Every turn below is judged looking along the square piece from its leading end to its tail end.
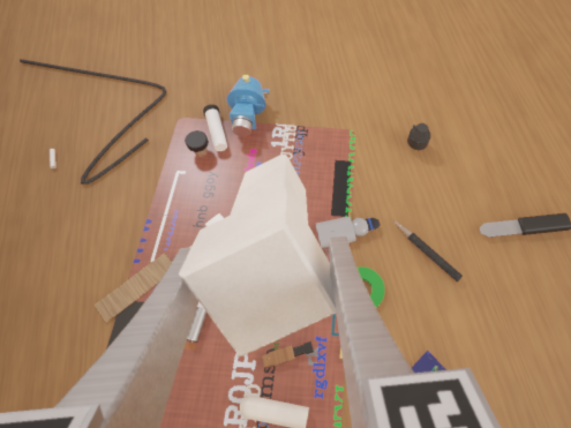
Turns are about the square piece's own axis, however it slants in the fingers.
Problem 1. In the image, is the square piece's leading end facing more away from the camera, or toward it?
away
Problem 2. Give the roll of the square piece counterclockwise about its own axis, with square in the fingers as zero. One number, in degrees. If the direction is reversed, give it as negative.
-24
